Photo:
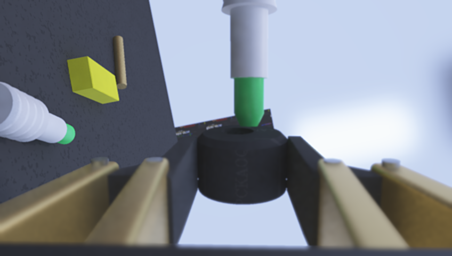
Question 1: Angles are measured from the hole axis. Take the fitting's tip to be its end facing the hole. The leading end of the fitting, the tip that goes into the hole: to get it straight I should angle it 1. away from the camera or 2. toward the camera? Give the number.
1

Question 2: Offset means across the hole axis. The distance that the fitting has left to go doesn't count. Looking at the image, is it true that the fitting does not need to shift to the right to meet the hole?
Yes
